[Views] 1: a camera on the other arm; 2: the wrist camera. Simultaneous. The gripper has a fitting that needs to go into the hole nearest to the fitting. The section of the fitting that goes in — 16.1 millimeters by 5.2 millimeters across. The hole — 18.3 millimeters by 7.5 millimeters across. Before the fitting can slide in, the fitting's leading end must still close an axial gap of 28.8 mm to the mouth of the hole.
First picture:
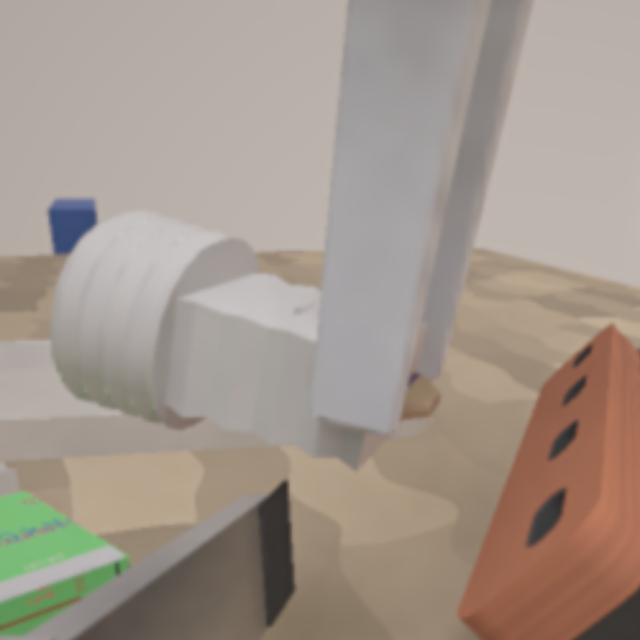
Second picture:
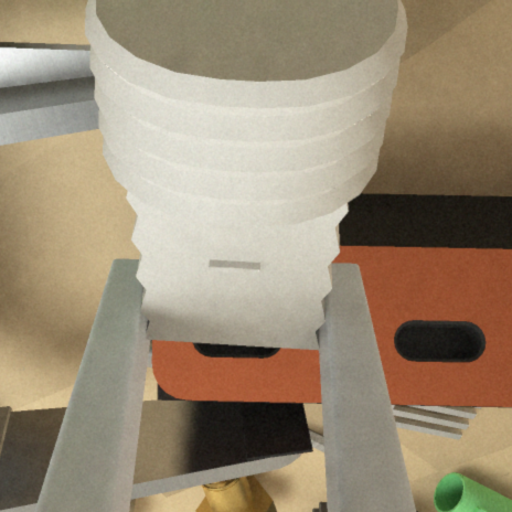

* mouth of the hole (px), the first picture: (546, 516)
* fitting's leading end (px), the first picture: (435, 404)
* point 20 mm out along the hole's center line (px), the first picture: (470, 438)
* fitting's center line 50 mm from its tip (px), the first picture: (172, 322)
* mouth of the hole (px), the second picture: (237, 337)
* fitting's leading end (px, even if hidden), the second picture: (234, 322)
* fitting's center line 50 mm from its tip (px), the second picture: (244, 79)
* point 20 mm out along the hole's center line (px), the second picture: (237, 328)
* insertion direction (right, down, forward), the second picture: [0.00, 0.11, 0.99]
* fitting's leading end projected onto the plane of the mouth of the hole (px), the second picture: (235, 336)
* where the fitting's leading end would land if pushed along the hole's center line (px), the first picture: (545, 518)
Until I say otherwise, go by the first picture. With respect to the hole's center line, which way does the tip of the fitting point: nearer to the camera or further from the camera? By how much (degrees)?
nearer, 13°
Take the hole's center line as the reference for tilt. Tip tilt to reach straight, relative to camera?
13° away from the camera.
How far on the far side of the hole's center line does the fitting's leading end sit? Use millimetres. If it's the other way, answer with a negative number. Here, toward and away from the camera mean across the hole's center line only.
0
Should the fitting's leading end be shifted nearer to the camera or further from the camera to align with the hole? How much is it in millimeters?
0 mm
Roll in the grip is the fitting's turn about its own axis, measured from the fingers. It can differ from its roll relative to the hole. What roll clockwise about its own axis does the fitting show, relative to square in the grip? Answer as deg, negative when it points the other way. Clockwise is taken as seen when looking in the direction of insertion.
2
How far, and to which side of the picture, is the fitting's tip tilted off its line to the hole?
28° to the right
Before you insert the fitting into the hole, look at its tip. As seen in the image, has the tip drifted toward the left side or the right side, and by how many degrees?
The right side, 28 degrees
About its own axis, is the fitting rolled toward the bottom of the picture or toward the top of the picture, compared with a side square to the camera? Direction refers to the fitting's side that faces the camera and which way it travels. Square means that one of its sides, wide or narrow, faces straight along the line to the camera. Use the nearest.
down
